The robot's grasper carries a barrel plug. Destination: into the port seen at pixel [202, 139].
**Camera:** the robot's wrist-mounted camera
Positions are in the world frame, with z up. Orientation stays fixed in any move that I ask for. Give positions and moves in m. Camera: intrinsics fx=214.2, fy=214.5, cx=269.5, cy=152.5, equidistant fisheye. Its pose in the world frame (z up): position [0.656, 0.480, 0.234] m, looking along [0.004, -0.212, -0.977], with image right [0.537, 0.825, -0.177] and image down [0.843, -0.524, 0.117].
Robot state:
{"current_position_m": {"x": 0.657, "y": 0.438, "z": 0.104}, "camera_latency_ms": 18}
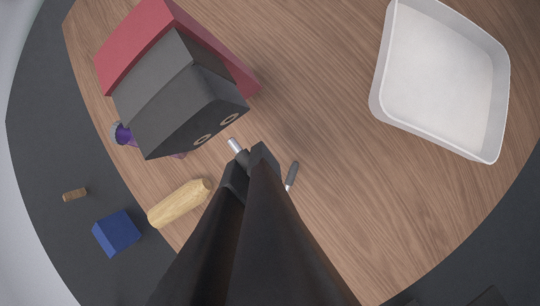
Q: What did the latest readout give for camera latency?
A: 18 ms
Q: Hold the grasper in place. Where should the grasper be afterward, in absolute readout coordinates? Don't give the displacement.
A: {"x": 0.657, "y": 0.438, "z": 0.104}
